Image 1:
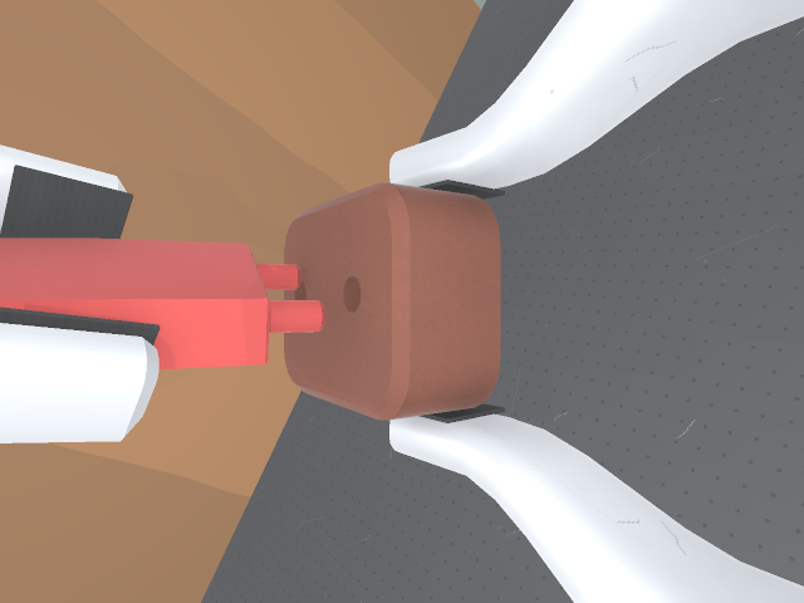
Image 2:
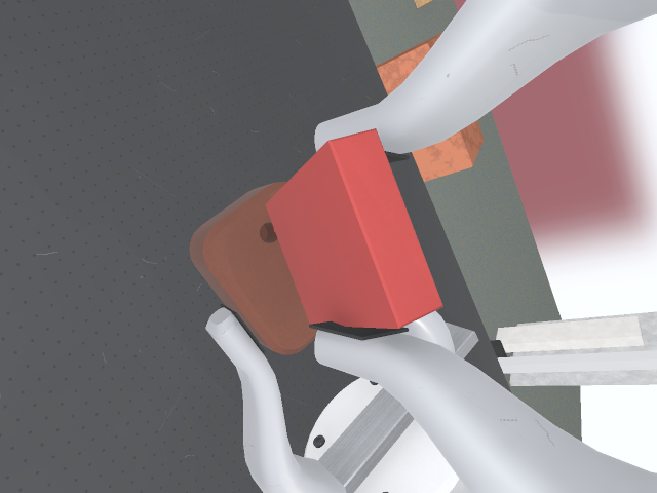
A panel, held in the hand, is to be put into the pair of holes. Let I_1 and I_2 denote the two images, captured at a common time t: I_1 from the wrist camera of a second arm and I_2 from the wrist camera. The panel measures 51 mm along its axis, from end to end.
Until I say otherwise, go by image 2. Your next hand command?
Tilt the panel's back end 8° toward the bottom of the picture and 9° away from the viewer, pivoting on its tip. Twist it 19° anticlockwise, as seen from its back end. Then push it straight in.
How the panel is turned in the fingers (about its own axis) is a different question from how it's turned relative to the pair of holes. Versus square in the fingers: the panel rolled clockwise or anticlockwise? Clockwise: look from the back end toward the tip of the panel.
Anticlockwise
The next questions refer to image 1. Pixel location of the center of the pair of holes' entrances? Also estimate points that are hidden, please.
(323, 295)
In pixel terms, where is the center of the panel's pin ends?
(309, 294)
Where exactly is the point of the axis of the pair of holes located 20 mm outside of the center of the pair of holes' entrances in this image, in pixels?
(195, 294)
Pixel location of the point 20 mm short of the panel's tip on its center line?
(175, 294)
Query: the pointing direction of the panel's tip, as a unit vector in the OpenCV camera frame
[0.93, -0.01, 0.36]
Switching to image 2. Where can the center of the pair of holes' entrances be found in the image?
(289, 262)
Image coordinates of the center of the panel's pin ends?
(293, 262)
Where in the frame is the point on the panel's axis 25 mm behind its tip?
(328, 248)
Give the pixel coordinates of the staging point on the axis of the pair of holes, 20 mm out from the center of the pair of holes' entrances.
(325, 266)
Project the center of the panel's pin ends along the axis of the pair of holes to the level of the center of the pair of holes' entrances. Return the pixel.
(290, 262)
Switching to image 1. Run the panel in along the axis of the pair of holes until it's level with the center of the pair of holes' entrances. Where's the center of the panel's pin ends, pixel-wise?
(323, 294)
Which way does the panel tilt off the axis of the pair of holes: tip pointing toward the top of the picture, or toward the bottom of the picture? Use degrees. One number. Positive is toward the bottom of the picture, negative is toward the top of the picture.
-1
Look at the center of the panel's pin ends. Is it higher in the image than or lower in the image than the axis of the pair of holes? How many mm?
0.1 mm higher
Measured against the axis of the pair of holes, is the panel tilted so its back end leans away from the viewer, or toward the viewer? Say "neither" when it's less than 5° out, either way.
Away
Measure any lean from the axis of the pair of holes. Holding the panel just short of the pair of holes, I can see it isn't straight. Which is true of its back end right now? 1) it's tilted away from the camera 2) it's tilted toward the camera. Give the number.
1
